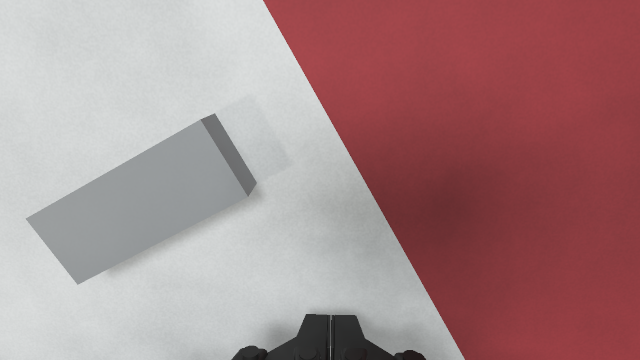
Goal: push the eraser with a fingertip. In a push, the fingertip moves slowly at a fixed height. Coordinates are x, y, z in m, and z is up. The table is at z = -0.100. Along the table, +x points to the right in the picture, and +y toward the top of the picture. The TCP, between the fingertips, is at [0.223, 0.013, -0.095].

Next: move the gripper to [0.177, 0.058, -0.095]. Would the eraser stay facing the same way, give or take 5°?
No
